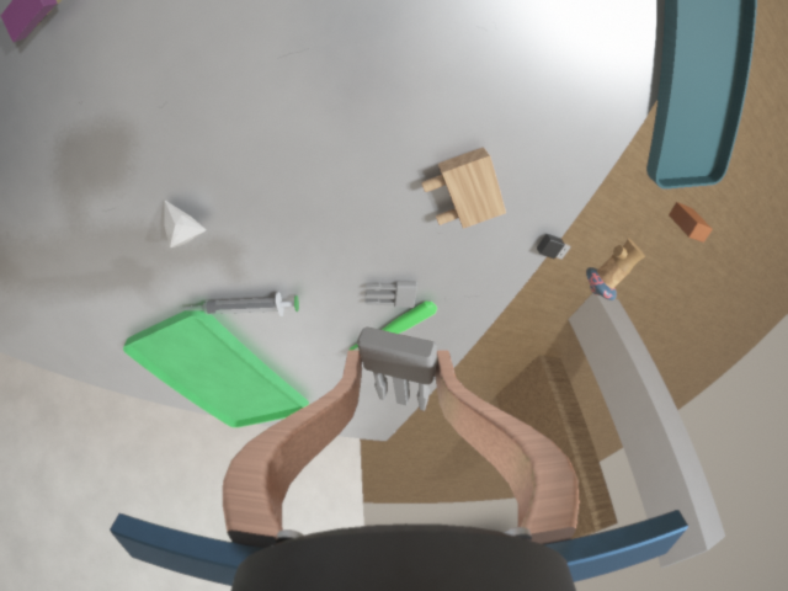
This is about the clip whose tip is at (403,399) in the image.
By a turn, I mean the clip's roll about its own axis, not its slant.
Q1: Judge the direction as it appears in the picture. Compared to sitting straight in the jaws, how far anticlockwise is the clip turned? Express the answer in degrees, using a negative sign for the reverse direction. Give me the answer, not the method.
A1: -18.2
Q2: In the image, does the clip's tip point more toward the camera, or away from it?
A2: away
